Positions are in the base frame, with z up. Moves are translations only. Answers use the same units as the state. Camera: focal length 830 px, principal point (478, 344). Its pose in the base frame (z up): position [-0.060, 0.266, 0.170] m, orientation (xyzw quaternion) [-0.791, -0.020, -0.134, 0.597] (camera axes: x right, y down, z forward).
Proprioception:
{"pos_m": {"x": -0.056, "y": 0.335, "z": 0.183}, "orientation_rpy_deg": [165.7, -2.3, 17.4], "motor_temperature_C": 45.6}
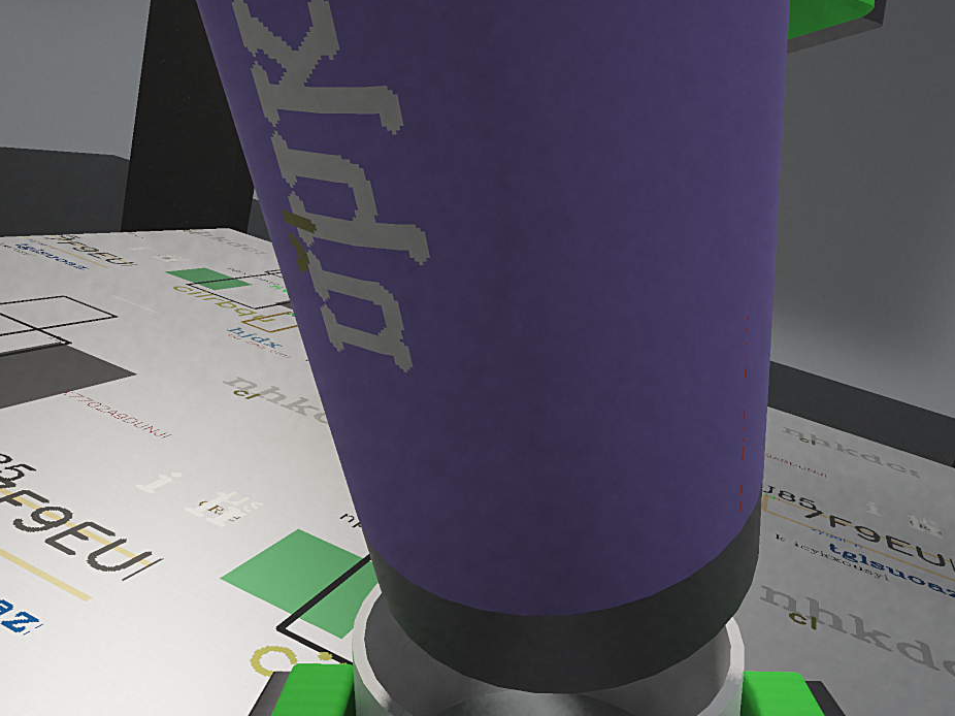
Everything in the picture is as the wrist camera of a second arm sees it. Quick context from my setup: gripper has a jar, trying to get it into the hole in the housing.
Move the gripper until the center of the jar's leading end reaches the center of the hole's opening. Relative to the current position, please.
{"x": 0.002, "y": 0.003, "z": -0.014}
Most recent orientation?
[165.7, -2.3, 17.4]
